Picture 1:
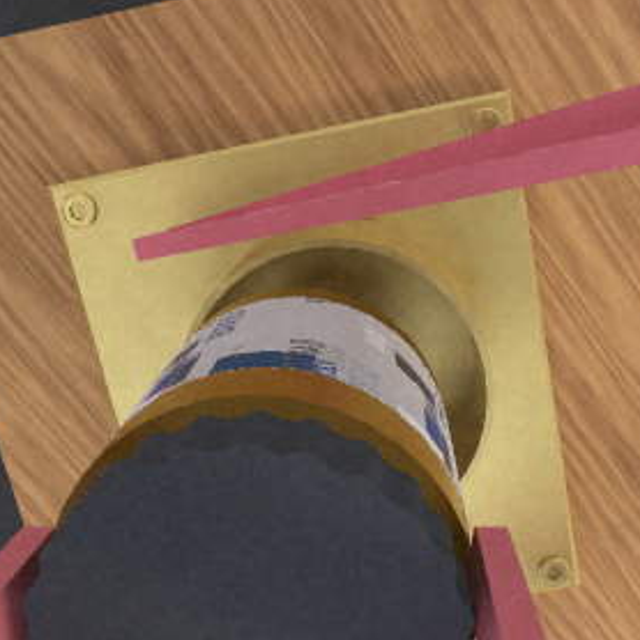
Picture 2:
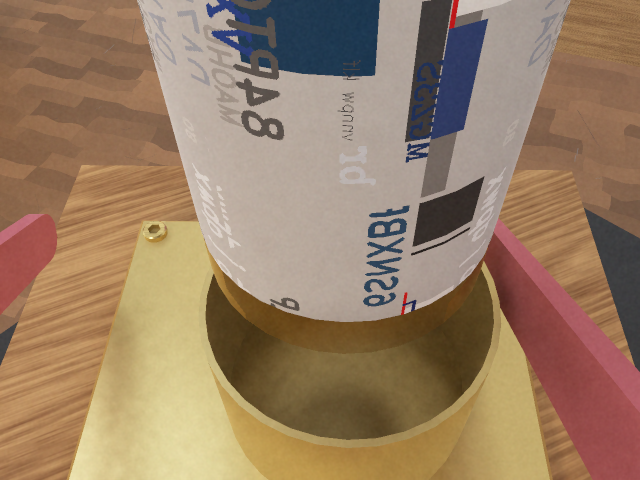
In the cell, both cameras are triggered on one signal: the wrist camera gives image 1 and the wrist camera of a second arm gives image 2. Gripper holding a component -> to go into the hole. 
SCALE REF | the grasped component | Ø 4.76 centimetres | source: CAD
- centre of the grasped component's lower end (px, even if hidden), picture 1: [303, 429]
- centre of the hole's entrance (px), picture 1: [335, 402]
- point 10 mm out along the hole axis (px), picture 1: [333, 416]
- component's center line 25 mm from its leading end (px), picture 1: [293, 474]
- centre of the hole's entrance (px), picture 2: [348, 298]
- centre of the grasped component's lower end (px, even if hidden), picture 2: [345, 238]
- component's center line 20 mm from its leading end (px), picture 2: [346, 155]
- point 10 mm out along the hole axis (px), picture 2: [349, 267]
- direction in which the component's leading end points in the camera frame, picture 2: [0.02, 0.62, 0.78]
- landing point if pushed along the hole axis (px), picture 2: [344, 275]
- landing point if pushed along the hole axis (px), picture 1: [307, 412]
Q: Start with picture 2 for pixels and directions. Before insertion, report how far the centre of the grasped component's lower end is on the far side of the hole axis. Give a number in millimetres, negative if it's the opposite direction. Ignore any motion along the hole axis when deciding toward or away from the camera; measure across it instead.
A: 5.2
